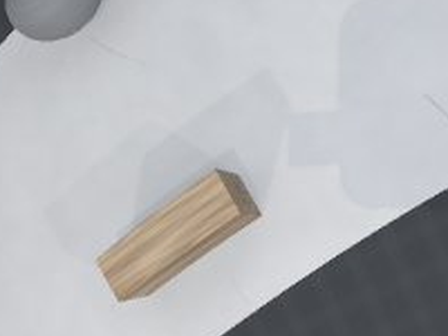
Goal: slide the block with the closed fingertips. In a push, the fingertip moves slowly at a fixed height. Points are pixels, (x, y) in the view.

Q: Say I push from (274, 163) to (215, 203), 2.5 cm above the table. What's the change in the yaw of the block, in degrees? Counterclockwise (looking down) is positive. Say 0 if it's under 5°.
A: 0
